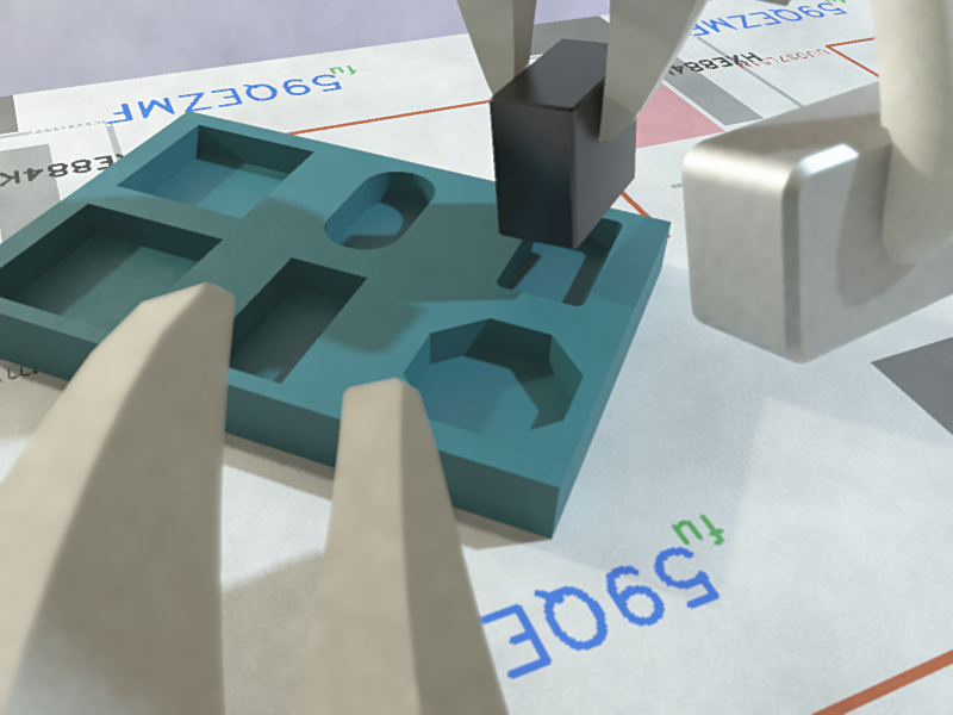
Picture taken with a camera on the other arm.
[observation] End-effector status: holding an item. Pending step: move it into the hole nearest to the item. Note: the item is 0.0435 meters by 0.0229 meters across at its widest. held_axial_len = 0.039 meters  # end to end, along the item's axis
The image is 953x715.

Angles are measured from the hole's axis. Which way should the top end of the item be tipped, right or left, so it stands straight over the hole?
It should be tipped right.
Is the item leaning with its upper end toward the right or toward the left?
Its upper end is leaning toward the left.
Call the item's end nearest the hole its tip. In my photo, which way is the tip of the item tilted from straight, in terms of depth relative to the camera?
Toward the camera
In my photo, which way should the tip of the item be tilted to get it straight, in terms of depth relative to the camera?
Away from the camera
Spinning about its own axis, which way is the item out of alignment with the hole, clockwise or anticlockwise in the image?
It's out clockwise.
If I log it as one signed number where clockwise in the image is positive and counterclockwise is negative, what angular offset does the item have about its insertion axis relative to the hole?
7.5°
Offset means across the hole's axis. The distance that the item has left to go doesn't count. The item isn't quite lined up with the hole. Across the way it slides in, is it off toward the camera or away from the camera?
away
